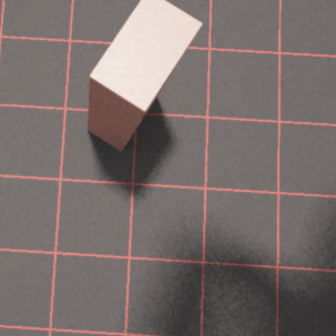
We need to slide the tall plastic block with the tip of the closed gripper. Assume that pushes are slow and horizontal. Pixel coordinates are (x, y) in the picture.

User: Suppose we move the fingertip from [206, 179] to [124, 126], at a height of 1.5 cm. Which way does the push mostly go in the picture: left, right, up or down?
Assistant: left

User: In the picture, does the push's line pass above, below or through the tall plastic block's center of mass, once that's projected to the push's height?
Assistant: Below it

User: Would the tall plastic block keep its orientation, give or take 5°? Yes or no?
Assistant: No
